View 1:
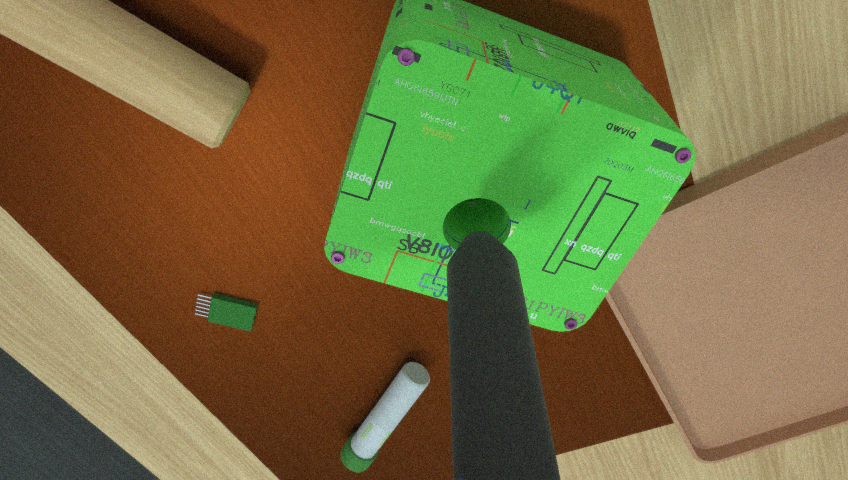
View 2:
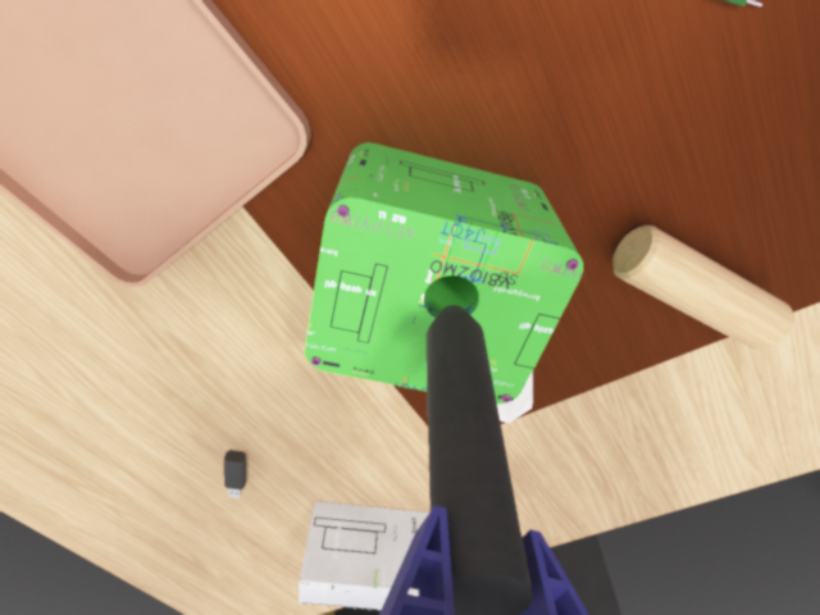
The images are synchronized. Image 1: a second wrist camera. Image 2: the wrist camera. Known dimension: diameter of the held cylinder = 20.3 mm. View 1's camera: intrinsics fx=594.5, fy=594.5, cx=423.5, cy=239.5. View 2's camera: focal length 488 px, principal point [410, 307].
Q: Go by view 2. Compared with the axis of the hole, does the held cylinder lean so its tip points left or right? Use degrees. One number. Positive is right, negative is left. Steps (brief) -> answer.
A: Tip at [452, 317]
50 mm back along its center line: [463, 419]
If it were straight, that would be at [462, 419]
The difference has a component of 0.8 px right
At about 3.55 px/mm, that's 0.8 / 3.55 = 0.2 mm
Its rear end leans asin(0.2 / 50) = 0° that way
Answer: 0
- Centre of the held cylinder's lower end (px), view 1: [479, 246]
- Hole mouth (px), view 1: [476, 227]
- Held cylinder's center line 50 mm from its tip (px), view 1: [493, 370]
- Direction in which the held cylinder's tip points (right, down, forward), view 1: [0.01, -0.56, 0.83]
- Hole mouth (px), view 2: [451, 299]
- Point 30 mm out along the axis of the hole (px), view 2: [456, 348]
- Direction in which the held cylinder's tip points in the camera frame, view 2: [0.01, -0.56, 0.83]
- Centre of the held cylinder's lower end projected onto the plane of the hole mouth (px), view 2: [451, 300]
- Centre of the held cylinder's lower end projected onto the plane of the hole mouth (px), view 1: [477, 226]
